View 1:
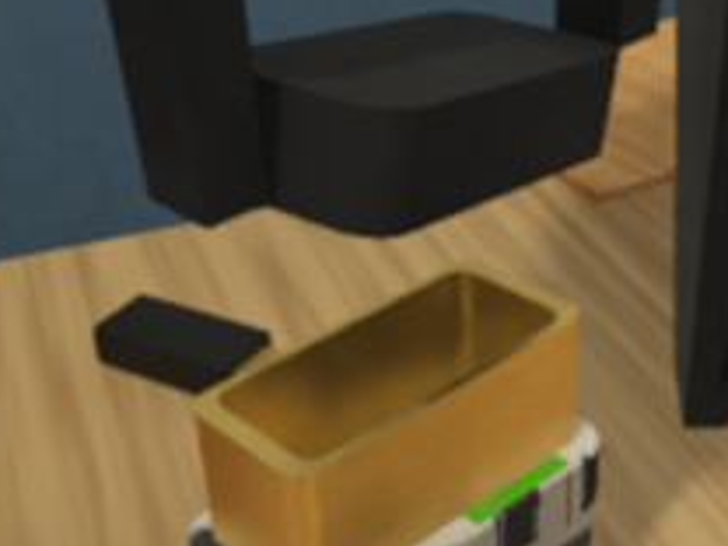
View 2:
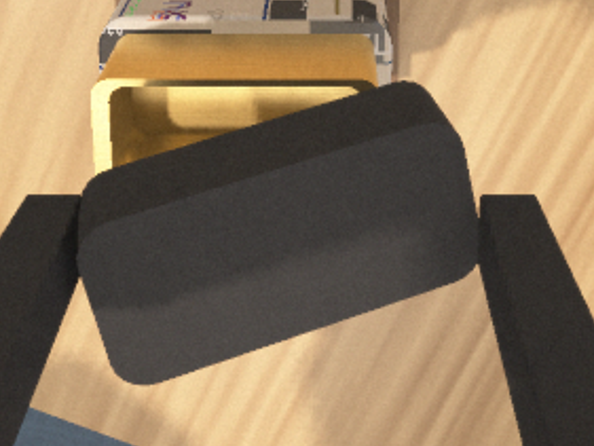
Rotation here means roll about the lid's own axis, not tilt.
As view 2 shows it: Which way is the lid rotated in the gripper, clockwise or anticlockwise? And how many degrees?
Anticlockwise, 12.3°
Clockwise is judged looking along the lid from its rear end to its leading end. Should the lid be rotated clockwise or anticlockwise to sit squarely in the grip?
Clockwise
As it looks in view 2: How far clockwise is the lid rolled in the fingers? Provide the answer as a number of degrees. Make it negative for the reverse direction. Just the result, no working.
-12.3
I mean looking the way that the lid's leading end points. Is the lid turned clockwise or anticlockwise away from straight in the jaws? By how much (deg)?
Anticlockwise, 12.3°
